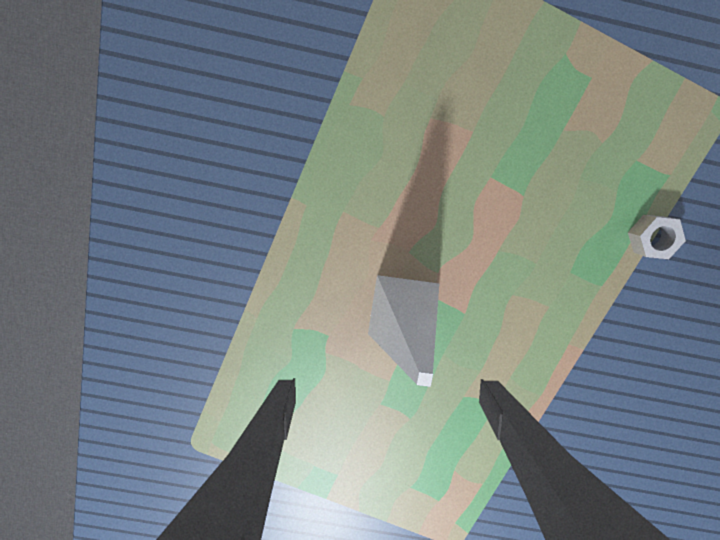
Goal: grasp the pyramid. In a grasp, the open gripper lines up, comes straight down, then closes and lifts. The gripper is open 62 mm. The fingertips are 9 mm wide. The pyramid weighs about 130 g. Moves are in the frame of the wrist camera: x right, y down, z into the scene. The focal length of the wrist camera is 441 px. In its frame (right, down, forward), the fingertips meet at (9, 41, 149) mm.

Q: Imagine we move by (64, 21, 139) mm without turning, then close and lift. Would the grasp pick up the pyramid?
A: No

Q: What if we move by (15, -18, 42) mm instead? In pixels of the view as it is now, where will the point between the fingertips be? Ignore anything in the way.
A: (416, 322)

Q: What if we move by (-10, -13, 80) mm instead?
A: (358, 323)

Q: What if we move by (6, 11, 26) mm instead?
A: (398, 400)

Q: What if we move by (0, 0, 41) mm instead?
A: (381, 364)
